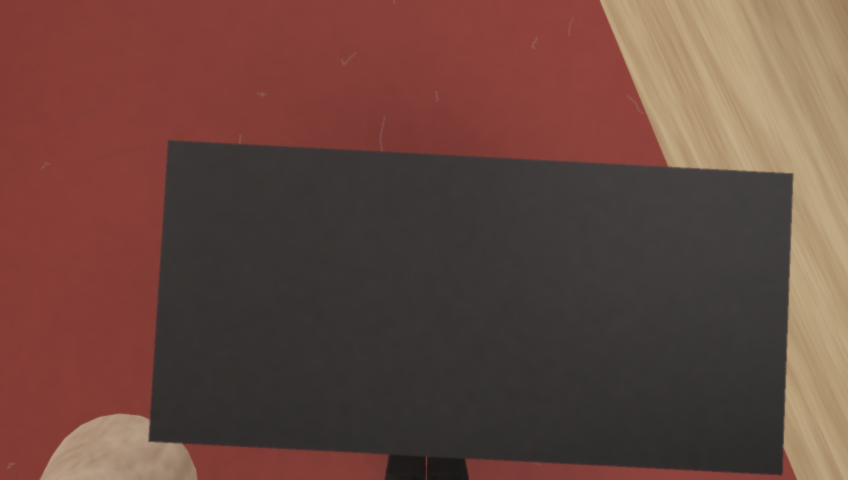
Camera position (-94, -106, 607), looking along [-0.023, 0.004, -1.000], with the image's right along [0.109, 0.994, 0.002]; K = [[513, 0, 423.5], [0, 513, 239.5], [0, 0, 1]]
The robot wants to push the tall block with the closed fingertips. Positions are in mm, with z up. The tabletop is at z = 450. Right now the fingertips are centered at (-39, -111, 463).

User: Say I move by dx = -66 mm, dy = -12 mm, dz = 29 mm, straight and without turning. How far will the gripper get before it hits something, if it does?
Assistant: About 30 mm
